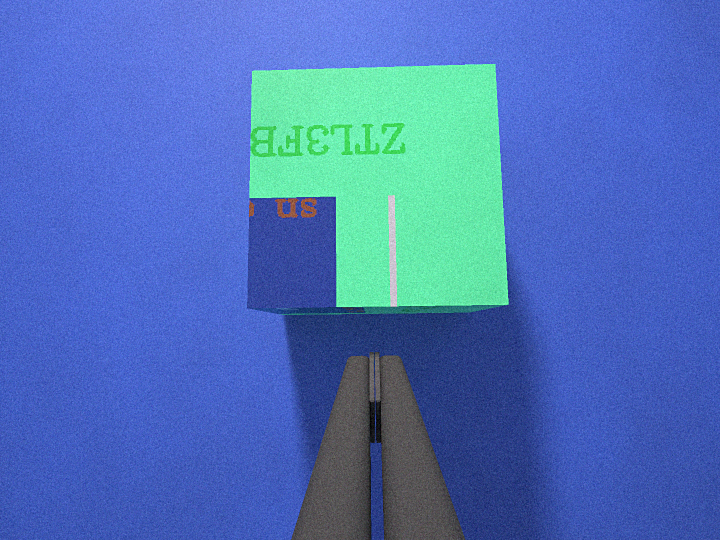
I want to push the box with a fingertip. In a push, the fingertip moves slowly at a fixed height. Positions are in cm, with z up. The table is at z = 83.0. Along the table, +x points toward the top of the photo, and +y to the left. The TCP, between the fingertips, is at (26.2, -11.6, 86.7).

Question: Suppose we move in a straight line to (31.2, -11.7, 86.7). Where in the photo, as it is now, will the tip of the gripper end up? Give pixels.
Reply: (376, 208)

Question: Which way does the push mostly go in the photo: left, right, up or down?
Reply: up

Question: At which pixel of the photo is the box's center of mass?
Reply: (374, 206)

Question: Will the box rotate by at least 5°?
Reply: No

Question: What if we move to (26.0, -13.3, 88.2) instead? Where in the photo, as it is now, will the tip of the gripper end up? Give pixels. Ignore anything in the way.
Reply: (437, 388)

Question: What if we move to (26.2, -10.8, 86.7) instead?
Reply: (347, 372)

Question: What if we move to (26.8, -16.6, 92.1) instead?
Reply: (655, 369)

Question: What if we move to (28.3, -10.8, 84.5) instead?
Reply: (348, 306)

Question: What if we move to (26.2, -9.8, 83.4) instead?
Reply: (324, 364)
